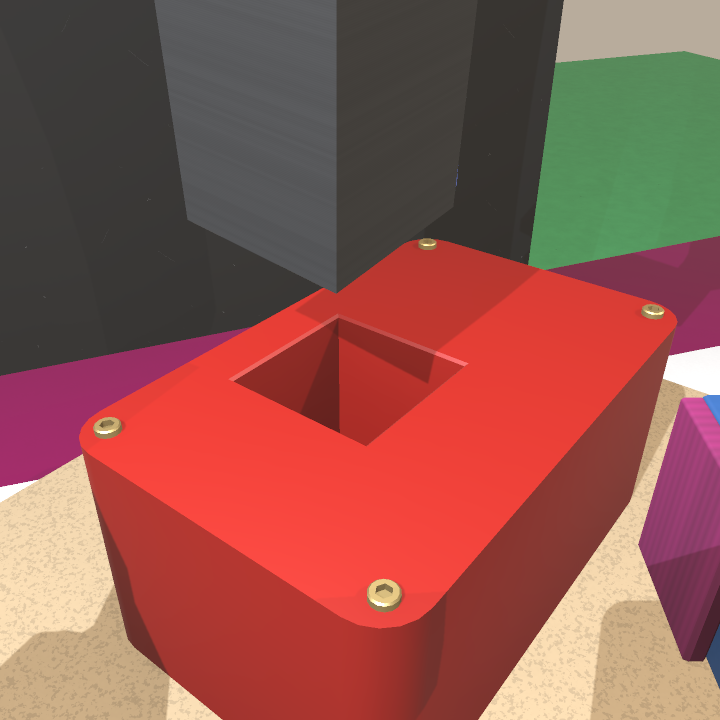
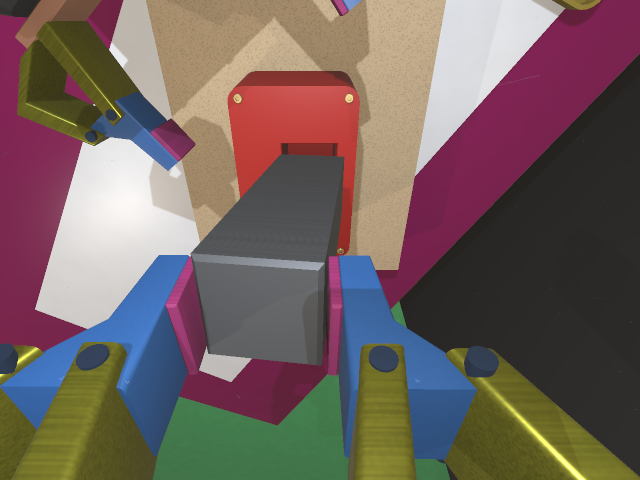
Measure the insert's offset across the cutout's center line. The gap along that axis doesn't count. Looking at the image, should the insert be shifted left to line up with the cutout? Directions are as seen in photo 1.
No

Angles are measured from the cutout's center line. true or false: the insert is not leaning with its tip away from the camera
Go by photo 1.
false

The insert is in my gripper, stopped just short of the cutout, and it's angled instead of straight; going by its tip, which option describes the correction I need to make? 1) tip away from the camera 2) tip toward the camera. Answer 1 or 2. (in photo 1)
2

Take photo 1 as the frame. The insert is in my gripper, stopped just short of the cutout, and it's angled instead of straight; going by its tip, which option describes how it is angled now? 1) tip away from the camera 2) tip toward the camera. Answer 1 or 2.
1

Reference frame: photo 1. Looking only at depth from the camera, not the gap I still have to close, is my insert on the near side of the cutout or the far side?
It's on the near side.

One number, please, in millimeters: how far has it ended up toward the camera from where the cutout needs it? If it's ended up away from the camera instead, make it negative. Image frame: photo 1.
+2.6 mm

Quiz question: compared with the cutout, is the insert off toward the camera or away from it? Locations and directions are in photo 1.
Toward it
